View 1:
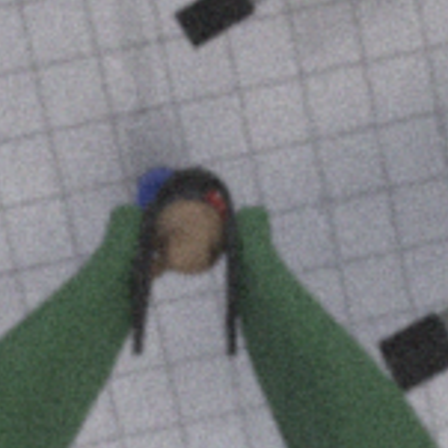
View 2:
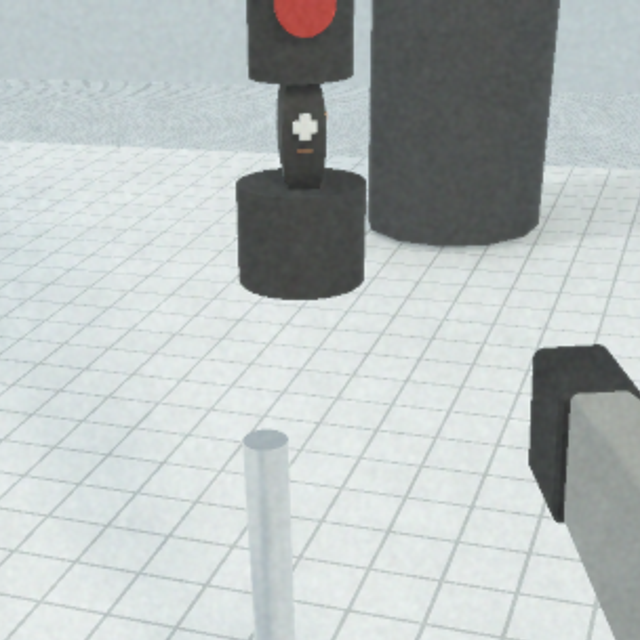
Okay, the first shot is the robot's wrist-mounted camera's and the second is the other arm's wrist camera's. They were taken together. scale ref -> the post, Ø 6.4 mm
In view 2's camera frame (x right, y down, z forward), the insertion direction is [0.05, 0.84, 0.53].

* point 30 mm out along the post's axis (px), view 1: [162, 263]
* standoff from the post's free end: 26.8 mm
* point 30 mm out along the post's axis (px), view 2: [254, 228]
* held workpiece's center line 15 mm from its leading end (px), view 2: [300, 151]
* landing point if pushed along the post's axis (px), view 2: [306, 475]
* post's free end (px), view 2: [265, 439]
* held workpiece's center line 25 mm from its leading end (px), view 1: [191, 224]
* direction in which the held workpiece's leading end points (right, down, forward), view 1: [0.01, -0.14, 0.99]
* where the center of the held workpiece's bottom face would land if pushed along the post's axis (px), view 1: [190, 190]
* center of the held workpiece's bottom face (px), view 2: [301, 280]
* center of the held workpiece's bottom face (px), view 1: [193, 206]
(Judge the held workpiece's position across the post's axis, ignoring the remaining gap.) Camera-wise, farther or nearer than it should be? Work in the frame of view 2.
Nearer
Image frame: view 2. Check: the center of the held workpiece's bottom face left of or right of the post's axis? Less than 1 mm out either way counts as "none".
right
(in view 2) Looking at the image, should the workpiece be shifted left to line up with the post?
Yes
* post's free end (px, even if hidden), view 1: [161, 238]
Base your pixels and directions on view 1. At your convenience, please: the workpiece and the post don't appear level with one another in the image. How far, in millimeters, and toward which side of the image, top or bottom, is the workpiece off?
Toward the top, 10.3 mm
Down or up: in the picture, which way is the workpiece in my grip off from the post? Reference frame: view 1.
up
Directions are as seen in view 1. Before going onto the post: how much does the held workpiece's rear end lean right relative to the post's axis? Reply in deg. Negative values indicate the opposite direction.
-3
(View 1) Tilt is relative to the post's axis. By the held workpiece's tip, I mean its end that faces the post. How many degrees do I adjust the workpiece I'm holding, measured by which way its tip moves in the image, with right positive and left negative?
-3°
